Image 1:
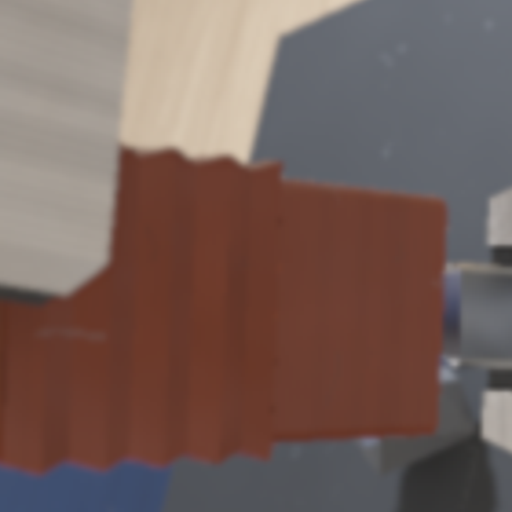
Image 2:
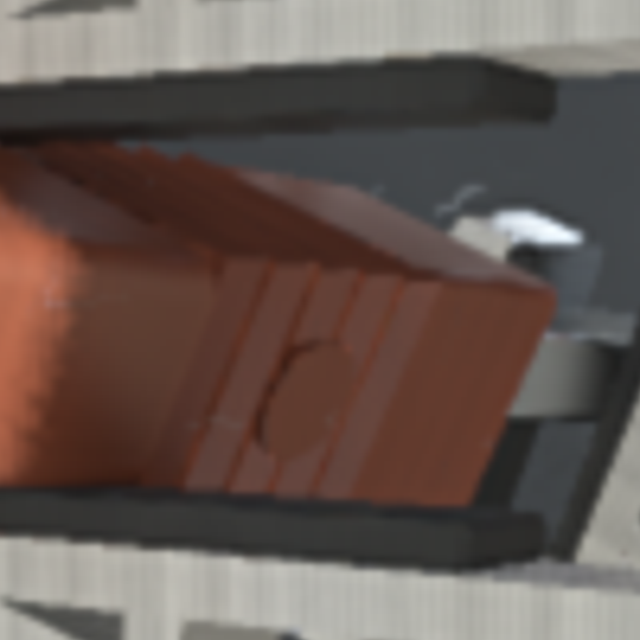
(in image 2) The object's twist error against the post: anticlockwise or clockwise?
The twist error is clockwise.

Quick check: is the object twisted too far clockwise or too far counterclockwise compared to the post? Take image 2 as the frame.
clockwise
